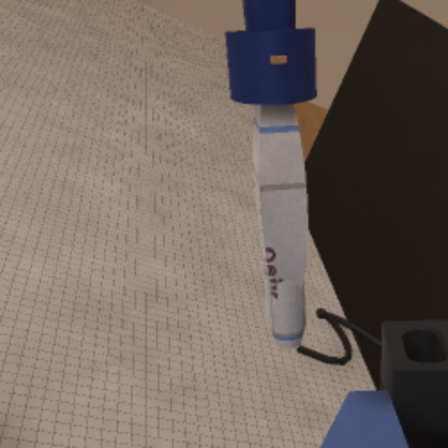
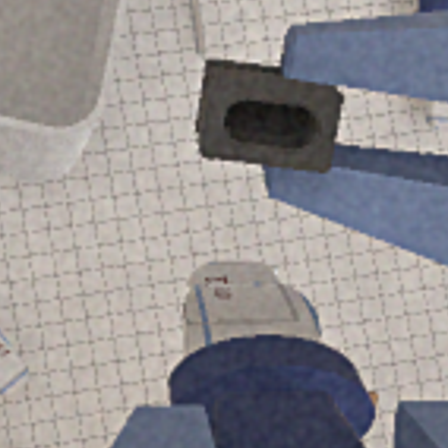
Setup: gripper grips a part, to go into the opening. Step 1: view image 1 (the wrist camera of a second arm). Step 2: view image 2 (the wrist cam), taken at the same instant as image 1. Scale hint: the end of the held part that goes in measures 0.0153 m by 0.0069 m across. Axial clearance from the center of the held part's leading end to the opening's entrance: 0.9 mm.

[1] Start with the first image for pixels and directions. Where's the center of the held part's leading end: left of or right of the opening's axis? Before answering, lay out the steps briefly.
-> Leading end at (286, 336), opening at (422, 343)
Gap along the axis ≈ 0.9 mm
Pushed straight in, it lands at (287, 340)
Its miss has a component of 135.9 px left
Scale that way ≈ 5.17 px/mm
Offset = 135.9 / 5.17 = 26.3 mm
Final answer: left

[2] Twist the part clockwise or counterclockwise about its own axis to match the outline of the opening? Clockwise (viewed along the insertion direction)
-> clockwise

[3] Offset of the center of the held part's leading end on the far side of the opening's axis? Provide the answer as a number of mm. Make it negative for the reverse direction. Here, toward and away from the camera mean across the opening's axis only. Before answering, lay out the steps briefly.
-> The first image: leading end at (286, 336), opening at (422, 343)
The second image: leading end at (230, 273), opening at (270, 125)
Let g be the gap along the axis, d the offset away from the first image's camera, and s the offset to the right in the first image
s ≈ -26.3 mm
In the first image it looks 0.0 mm out along the axis: 0.91 g + 0.42 d + 0.05 s = 0.0
In the second image it looks -17.0 mm across the axis (right is positive): -0.79 d + 0.61 s = -17.0
Solving: g = 0.9 mm, d = 1.2 mm
Final answer: 1.2

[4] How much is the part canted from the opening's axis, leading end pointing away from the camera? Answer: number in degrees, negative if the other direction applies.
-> 2
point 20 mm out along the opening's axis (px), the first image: (427, 242)
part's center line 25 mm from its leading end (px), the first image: (279, 211)
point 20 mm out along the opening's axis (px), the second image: (283, 151)
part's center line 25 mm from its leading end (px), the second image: (246, 328)
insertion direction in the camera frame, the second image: [0.07, -0.32, 0.94]
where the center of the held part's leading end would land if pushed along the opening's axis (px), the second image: (230, 271)

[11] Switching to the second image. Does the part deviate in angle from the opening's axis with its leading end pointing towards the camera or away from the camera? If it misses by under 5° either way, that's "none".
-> none

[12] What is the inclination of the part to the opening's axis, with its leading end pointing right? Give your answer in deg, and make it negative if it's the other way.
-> -2
